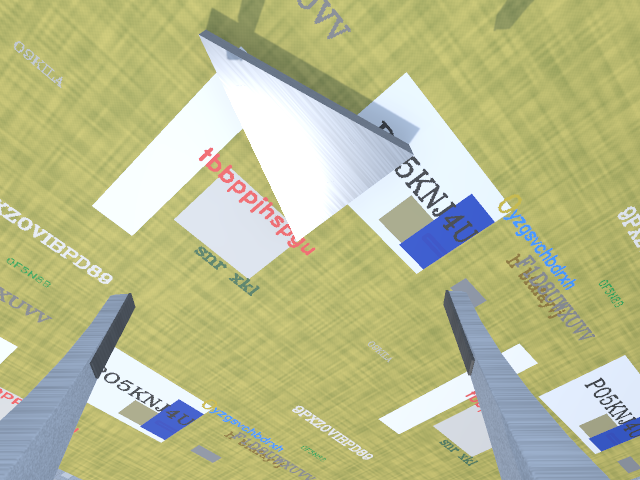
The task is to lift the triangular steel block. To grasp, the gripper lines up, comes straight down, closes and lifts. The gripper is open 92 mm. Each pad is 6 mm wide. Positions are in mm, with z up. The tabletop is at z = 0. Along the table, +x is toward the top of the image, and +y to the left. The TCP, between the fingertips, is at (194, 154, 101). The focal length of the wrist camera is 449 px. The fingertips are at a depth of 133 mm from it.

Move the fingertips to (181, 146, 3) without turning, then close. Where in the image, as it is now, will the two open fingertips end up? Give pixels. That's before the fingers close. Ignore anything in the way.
(224, 191) and (409, 189)

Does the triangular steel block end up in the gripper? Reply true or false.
false

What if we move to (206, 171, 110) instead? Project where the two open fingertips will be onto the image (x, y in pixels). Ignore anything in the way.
(46, 286) and (393, 283)

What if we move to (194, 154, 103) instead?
(131, 303) and (445, 300)
